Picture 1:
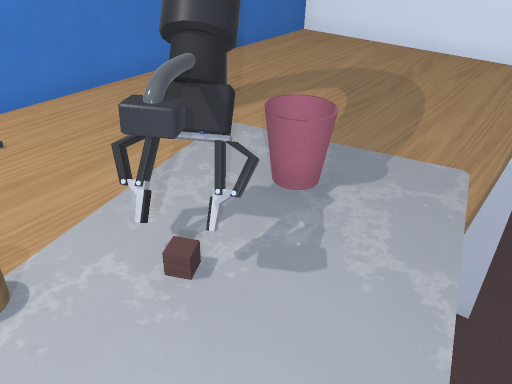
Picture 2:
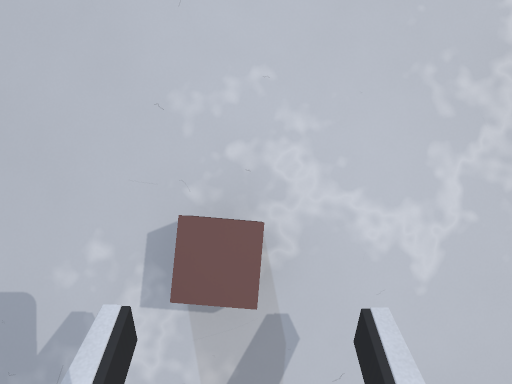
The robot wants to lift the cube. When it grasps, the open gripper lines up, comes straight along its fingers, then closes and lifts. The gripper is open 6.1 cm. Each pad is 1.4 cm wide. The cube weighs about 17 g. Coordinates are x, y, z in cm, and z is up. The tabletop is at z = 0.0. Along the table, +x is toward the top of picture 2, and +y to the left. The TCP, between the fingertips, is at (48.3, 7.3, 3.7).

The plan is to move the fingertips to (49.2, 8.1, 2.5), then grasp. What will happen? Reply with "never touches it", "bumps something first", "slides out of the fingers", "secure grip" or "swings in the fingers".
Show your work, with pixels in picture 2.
Open fingertips: (122, 282) and (321, 284)
Their height above the table: 2.5 cm
Way in: clear.
The fingers overlap it by 0.5 cm from their tips.
Width at the pads: 2.6 cm
Once gripped, the pads press on it head-on.
Weight: about 17 g
Center of mass: (220, 257)
The pads can hold that.
Answer: secure grip
